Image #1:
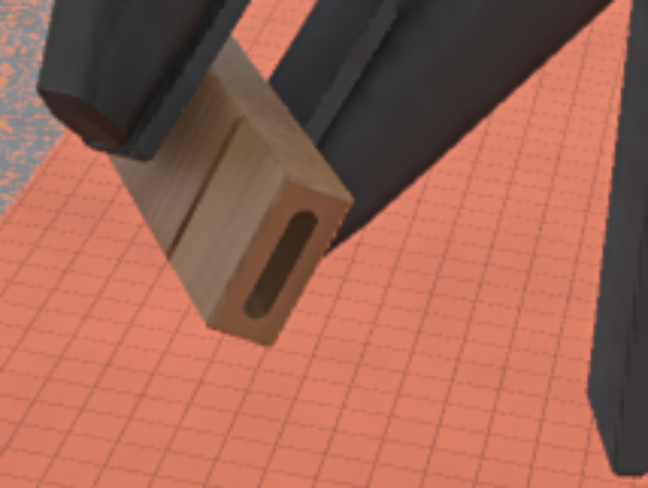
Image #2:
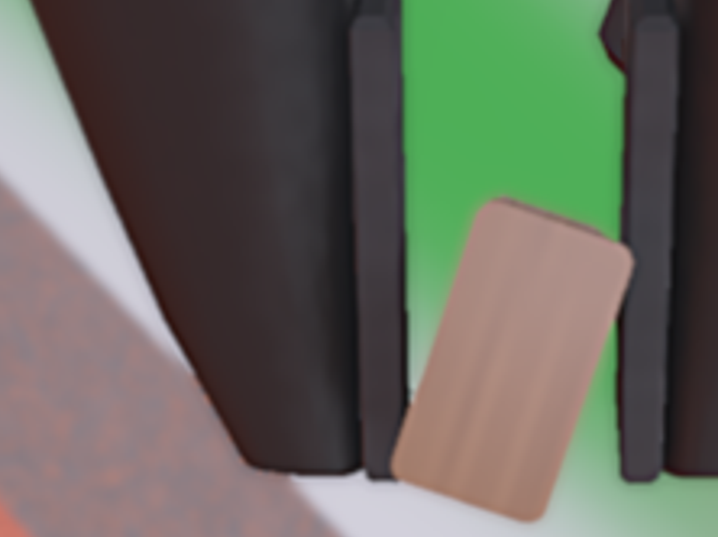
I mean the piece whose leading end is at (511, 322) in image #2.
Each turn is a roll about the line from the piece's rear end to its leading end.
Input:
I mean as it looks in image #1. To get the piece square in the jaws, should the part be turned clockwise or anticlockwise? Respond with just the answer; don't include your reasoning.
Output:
Clockwise
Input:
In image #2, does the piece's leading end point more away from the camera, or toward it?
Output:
Away
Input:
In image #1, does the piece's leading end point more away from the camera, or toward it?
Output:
Toward
